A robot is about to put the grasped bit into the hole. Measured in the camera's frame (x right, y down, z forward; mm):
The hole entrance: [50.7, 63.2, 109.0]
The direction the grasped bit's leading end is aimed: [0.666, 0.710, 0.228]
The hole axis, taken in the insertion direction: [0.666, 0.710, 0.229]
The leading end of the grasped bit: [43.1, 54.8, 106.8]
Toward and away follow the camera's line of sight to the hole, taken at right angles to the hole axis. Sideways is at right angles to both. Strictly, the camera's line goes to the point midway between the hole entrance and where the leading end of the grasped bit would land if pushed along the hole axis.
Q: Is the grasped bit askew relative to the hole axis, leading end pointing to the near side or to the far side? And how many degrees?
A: 0.0°
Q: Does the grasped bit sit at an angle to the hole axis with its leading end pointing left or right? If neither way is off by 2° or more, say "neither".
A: neither
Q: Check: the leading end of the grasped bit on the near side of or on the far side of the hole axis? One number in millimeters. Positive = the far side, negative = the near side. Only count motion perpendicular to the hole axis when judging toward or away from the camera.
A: +0.4
